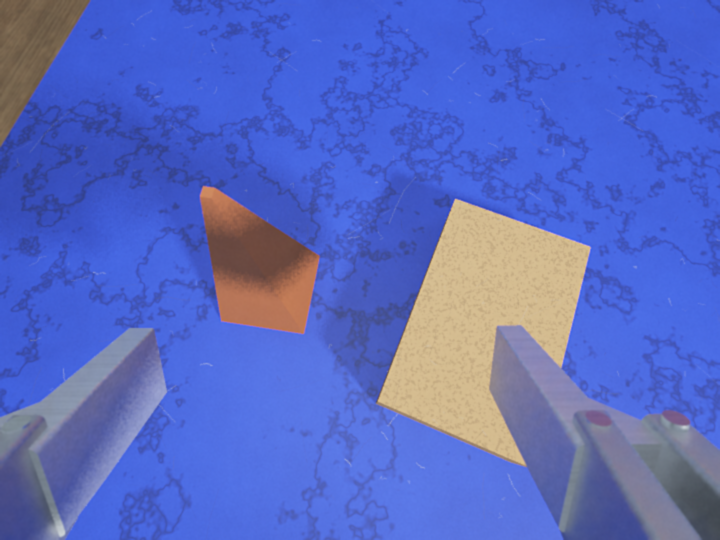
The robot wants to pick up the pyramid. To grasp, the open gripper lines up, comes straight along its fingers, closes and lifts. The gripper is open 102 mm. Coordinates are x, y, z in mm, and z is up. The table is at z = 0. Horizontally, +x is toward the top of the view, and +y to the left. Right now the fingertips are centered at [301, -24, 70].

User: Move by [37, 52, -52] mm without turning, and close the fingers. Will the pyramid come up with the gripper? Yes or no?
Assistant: Yes

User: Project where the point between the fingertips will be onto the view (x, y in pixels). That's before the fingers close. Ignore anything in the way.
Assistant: [224, 292]

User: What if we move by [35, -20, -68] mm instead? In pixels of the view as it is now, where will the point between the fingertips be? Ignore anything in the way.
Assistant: [379, 306]

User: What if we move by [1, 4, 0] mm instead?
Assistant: [315, 355]

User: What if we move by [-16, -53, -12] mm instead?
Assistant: [492, 415]

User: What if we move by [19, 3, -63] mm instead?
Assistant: [331, 336]

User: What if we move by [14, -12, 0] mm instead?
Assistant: [364, 316]

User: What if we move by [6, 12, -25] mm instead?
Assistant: [299, 352]
